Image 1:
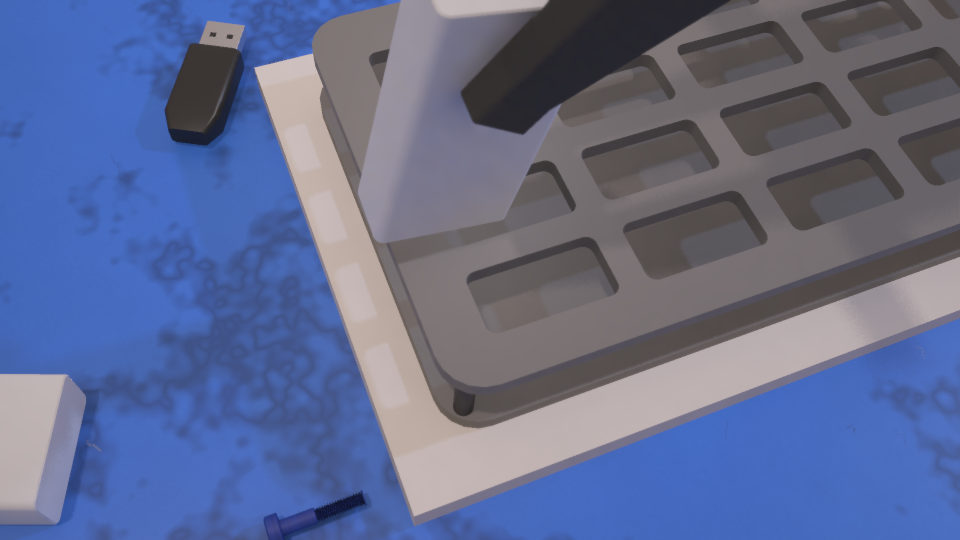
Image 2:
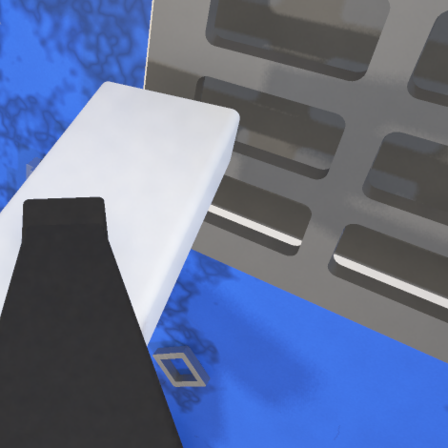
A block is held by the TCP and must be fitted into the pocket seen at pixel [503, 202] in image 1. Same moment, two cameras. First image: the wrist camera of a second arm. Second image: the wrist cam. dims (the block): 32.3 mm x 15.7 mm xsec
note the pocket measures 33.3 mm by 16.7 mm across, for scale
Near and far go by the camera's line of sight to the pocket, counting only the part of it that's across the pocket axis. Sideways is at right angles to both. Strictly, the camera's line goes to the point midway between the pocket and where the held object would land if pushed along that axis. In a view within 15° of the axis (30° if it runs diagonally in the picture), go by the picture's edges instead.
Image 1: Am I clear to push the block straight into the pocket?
No. Tilt the block's back end 11° left, pivoting on its tip. Shift the block 16.6 mm right and 8.7 mm away from the camera. Then slide it straight in.
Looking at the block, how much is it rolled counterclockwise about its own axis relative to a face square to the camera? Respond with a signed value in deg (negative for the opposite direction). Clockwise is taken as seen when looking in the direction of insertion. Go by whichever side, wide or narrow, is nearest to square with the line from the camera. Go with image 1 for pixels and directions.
36
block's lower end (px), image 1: (432, 203)
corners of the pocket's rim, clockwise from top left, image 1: (427, 194), (551, 158), (579, 210), (451, 249)
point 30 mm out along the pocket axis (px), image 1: (514, 123)
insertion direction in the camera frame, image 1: [-0.06, 0.50, 0.87]
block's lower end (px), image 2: (165, 123)
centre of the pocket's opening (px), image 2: (260, 127)
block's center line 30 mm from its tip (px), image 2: (116, 203)
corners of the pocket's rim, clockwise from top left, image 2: (198, 73), (349, 117), (324, 182), (187, 135)
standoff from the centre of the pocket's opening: 9.6 mm
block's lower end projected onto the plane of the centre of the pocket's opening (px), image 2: (184, 105)
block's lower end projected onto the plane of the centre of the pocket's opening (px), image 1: (432, 226)
